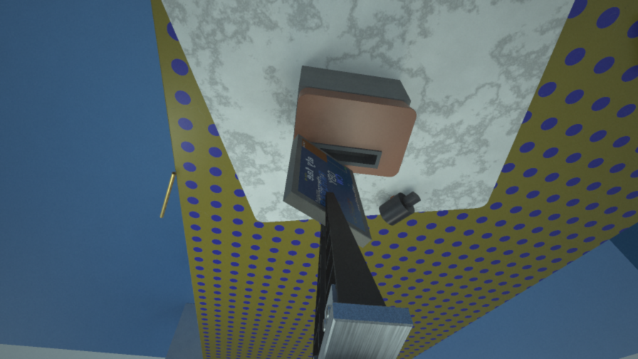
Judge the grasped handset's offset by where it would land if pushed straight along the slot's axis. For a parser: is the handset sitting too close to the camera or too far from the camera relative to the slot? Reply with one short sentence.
It is too close to the camera.

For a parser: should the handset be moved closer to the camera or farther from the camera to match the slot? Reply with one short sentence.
It should be moved farther from the camera.

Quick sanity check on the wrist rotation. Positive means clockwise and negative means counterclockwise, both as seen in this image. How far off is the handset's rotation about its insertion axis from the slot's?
29°

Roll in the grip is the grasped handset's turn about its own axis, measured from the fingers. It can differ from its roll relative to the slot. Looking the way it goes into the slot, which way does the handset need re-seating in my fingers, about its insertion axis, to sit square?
Counterclockwise

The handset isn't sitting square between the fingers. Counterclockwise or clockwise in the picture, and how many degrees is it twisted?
Clockwise, 29°

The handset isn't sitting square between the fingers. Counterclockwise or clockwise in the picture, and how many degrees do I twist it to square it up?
Counterclockwise, 29°

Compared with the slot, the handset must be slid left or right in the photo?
Right

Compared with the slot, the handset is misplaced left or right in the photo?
Left
